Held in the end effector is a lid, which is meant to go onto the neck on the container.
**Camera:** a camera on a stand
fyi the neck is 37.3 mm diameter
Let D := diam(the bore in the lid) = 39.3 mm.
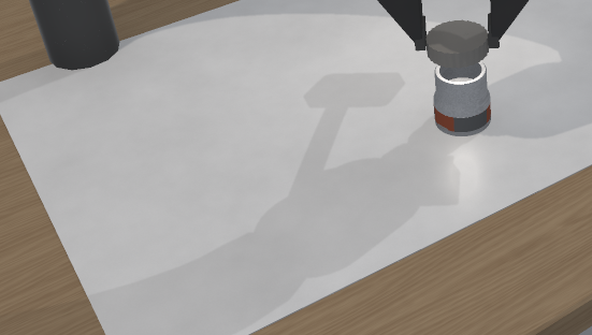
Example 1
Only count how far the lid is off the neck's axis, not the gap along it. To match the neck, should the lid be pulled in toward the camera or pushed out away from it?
Pushed out
